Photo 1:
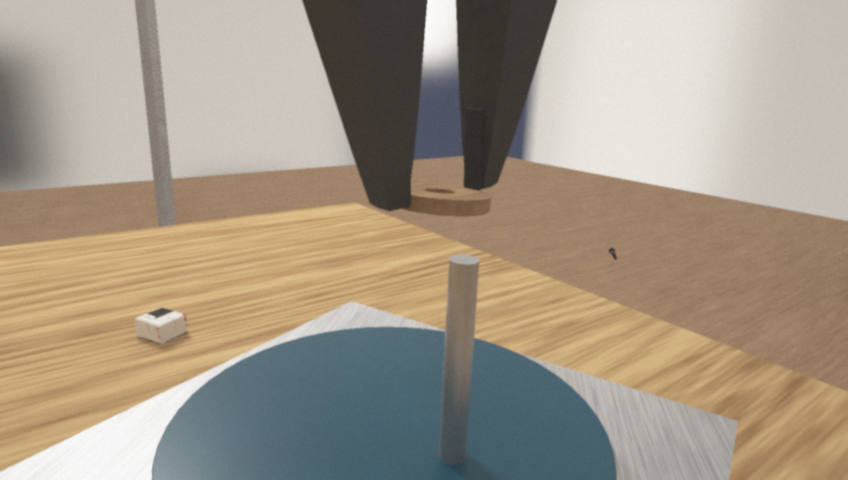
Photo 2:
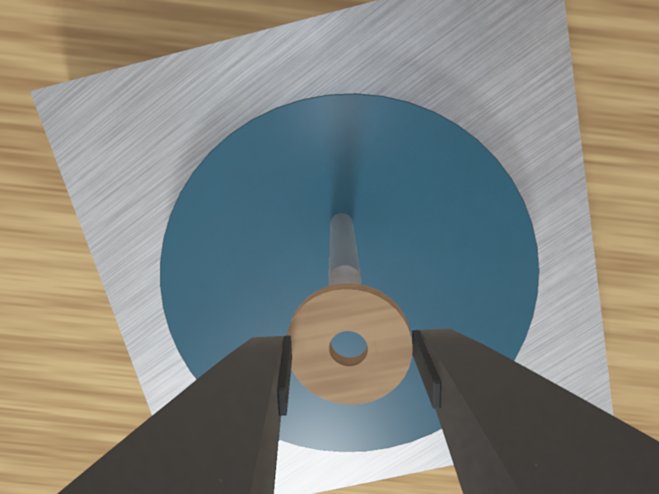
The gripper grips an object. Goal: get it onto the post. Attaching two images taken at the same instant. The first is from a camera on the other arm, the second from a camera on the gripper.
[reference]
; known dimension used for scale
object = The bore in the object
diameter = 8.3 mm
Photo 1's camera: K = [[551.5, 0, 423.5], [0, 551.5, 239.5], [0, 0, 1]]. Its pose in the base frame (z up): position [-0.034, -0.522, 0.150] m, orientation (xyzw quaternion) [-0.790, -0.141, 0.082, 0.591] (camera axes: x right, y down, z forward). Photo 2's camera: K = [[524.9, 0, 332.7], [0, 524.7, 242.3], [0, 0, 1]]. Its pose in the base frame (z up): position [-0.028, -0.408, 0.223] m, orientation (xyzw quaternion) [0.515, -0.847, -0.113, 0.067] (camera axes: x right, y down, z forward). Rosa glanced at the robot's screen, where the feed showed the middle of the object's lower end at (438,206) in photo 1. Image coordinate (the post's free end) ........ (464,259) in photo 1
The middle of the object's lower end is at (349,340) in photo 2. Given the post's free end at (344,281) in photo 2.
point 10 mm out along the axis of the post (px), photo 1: (466,221)
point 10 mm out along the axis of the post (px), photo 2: (345,296)
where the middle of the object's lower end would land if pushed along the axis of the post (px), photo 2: (347,317)
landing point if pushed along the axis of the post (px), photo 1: (436,250)

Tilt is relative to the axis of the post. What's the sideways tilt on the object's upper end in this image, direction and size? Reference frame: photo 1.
Right, 3°

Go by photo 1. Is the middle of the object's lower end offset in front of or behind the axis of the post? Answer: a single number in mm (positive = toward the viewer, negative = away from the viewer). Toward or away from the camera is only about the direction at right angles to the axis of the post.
-5.8

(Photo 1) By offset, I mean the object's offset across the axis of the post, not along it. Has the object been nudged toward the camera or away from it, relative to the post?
Away from it

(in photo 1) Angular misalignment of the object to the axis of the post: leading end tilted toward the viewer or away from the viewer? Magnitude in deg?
toward, 4 degrees

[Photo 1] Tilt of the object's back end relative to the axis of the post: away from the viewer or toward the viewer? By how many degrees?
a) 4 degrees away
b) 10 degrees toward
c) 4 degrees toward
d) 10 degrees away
a
